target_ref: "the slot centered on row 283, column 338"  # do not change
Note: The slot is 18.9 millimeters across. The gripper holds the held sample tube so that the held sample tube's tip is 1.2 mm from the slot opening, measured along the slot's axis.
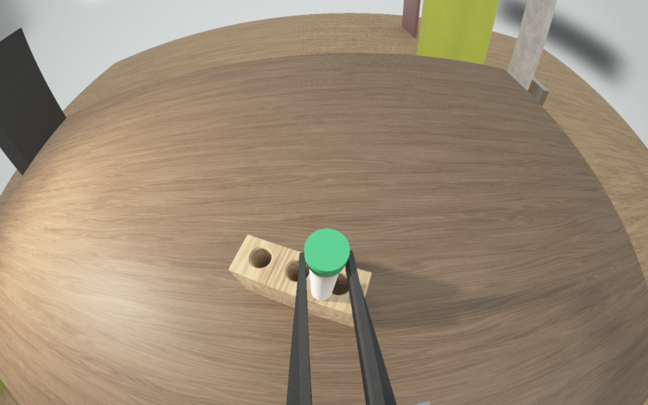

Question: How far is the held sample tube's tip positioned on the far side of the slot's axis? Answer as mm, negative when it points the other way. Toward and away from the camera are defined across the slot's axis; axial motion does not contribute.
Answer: -5.2
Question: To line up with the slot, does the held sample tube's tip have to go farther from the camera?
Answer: Yes
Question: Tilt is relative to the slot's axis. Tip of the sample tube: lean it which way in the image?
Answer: Right
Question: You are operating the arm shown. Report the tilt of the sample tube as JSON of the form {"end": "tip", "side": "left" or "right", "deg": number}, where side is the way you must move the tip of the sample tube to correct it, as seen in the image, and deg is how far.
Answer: {"end": "tip", "side": "right", "deg": 4}
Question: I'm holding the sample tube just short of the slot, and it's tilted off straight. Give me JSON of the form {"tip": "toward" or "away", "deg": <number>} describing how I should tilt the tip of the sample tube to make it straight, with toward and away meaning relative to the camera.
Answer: {"tip": "toward", "deg": 7}
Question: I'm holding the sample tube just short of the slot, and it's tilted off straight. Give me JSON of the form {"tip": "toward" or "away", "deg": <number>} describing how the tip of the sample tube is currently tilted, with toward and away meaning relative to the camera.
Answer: {"tip": "away", "deg": 7}
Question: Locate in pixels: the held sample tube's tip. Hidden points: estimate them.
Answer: (321, 290)
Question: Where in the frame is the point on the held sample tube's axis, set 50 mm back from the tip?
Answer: (323, 275)
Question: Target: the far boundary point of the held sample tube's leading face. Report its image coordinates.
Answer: (321, 281)
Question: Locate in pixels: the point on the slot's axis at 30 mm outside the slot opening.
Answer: (339, 269)
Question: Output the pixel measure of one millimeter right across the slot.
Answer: 1.3
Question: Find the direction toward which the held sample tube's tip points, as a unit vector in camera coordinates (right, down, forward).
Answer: [-0.03, 0.50, 0.86]
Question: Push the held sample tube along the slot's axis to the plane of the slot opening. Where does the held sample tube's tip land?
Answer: (321, 290)
